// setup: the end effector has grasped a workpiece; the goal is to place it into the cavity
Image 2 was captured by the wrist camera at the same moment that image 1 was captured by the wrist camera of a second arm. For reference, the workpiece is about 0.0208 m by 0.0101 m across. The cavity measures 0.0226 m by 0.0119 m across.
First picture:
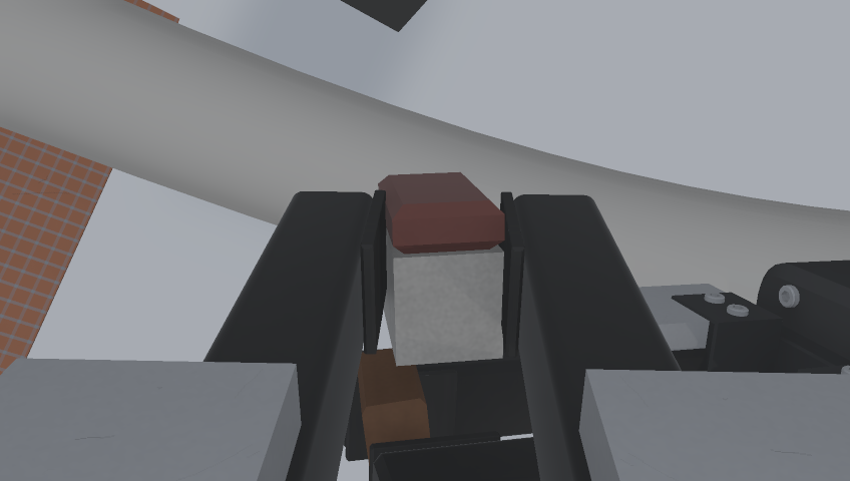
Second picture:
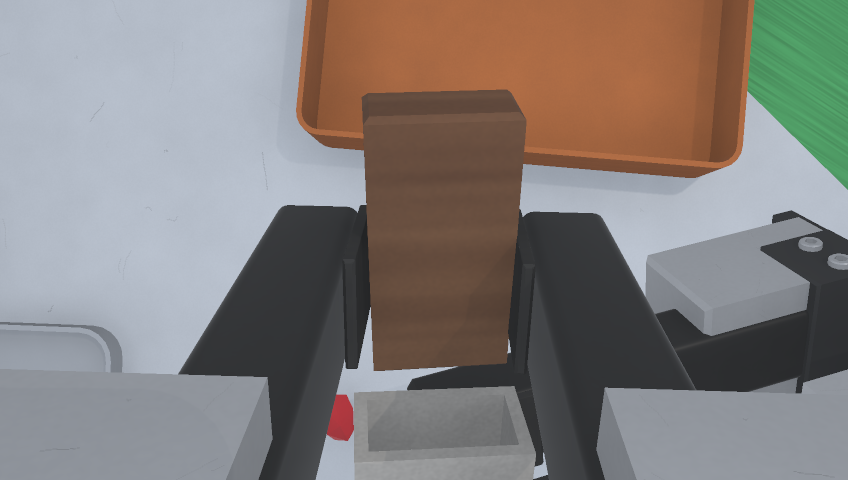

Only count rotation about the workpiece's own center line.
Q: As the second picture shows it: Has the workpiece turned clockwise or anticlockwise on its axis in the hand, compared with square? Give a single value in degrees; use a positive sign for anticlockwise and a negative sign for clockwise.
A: 7
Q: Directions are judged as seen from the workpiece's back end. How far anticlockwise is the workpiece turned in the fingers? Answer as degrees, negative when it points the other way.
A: 7
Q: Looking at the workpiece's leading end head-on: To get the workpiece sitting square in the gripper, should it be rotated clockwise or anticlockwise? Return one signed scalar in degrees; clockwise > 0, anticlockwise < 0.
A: -7
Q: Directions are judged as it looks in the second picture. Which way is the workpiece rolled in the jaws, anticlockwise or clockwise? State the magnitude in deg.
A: anticlockwise, 7°
